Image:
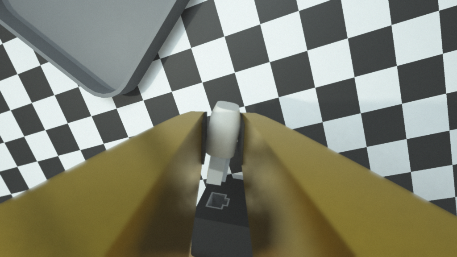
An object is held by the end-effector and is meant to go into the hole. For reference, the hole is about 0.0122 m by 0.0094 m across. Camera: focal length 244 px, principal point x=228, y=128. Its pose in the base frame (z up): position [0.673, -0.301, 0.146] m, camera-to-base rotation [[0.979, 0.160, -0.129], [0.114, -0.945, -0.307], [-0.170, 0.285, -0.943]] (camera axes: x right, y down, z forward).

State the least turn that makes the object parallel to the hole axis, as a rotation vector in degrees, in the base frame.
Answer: [-2, 0, 7]
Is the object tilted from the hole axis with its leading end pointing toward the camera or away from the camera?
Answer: Away
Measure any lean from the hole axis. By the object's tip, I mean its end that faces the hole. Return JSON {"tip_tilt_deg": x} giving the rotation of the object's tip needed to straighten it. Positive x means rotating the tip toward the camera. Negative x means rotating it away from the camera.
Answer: {"tip_tilt_deg": 3}
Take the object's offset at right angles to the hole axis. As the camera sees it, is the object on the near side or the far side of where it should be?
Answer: the near side
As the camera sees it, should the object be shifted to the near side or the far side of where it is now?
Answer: the far side
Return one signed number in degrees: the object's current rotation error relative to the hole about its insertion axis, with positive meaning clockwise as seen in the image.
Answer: -11
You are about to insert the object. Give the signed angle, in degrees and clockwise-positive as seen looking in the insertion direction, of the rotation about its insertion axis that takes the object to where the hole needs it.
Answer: +11°
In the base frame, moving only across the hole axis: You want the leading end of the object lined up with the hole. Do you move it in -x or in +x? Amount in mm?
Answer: +x, 0.5 mm
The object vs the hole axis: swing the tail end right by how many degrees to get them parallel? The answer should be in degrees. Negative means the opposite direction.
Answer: -6
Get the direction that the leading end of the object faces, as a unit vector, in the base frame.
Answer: [-0.08, -1.00, -0.04]
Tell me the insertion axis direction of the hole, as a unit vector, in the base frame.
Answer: [0.03, -1.00, 0.00]
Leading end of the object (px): x=213, y=177
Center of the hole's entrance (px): x=216, y=200
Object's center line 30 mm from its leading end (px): x=225, y=118
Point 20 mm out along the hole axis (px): x=219, y=166
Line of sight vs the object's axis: 57 degrees
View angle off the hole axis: 56 degrees
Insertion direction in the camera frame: [-0.09, 0.95, 0.30]
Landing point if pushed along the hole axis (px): x=211, y=211
